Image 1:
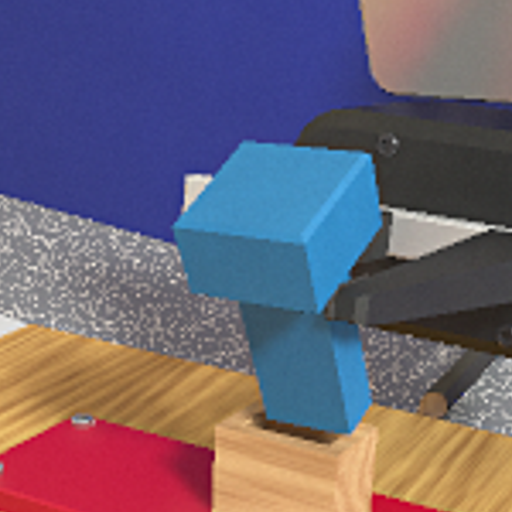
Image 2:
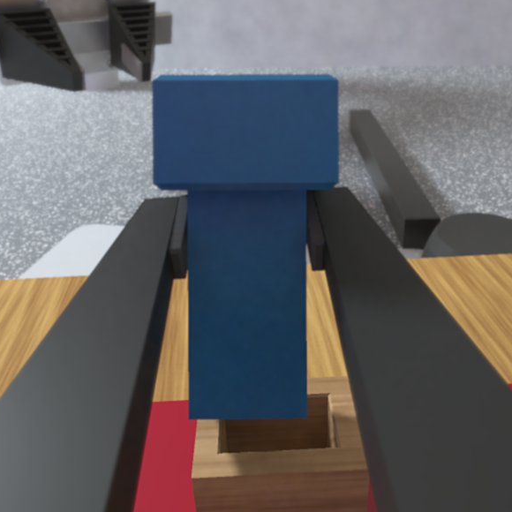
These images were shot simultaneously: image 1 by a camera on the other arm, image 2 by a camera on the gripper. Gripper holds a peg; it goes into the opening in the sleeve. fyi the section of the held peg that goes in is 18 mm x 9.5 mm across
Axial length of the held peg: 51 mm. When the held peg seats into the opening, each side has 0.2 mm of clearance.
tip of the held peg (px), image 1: [319, 410]
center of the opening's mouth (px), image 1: [296, 426]
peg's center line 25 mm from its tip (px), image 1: [297, 307]
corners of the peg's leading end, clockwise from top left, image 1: [289, 387], [371, 403], [350, 435], [267, 418]
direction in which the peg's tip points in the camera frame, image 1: [0.24, 0.66, 0.72]
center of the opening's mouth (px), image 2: [277, 421]
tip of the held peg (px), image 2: [248, 404]
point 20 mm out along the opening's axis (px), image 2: [273, 325]
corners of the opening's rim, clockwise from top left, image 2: [222, 400], [328, 394], [337, 445], [219, 451]
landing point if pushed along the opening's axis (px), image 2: [249, 423]
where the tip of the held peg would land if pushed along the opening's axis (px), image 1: [317, 431]
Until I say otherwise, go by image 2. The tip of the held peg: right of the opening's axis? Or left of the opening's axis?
left
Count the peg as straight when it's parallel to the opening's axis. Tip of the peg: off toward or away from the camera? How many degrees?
Toward, 24°
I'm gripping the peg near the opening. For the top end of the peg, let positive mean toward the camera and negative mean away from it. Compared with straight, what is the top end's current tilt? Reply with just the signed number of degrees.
-24
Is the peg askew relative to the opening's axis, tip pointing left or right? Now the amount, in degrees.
3° left
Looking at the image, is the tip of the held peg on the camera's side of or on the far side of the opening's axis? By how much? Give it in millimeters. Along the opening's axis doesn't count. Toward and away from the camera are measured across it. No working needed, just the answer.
0 mm
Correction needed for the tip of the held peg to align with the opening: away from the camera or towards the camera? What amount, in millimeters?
0 mm
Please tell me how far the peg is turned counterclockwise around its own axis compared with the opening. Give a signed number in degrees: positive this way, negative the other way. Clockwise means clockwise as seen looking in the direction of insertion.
0
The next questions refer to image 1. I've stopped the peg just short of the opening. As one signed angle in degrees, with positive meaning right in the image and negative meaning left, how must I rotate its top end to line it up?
13°
